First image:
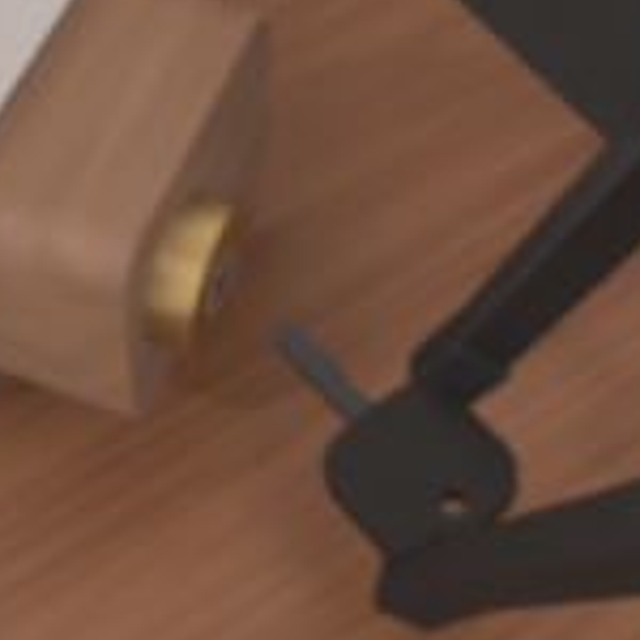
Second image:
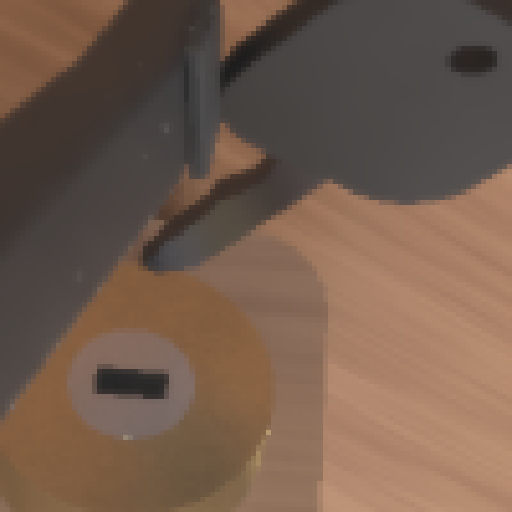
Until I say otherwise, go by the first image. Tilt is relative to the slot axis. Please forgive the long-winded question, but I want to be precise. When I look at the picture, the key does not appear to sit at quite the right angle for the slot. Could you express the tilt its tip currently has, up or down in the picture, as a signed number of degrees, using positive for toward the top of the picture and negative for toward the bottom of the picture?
+24.6°
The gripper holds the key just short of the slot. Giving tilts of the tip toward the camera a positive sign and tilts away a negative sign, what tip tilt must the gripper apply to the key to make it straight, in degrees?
+20.3°
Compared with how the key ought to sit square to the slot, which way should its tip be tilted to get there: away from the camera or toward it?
Toward it
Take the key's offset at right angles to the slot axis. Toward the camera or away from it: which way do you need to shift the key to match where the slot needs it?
Toward
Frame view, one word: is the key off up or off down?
down
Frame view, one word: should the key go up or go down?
up
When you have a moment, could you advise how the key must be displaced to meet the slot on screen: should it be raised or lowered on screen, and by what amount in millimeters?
Raised, 4 mm
